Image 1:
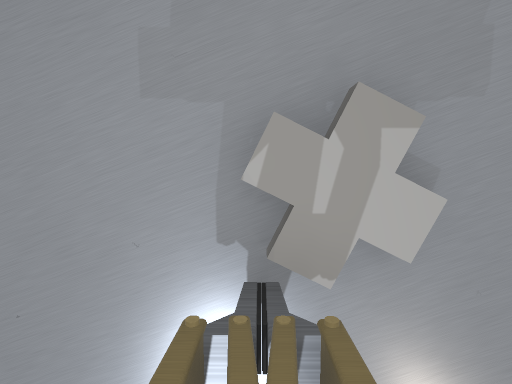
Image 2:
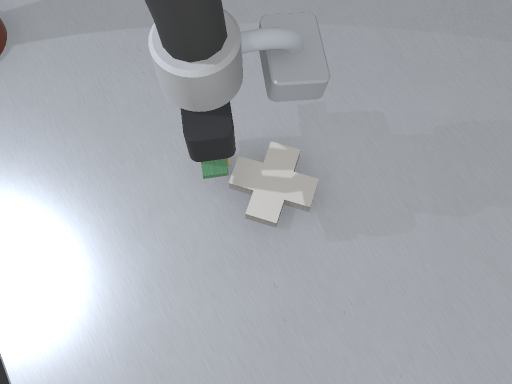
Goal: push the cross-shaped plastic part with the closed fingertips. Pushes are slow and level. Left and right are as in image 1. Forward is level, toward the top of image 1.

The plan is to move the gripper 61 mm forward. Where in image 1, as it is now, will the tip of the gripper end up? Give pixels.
(262, 160)

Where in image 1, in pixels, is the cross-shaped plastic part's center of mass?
(340, 187)

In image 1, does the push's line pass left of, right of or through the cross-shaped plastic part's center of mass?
Left of it

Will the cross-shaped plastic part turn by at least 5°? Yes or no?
Yes

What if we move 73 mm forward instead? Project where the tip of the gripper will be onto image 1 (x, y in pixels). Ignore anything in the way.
(261, 131)
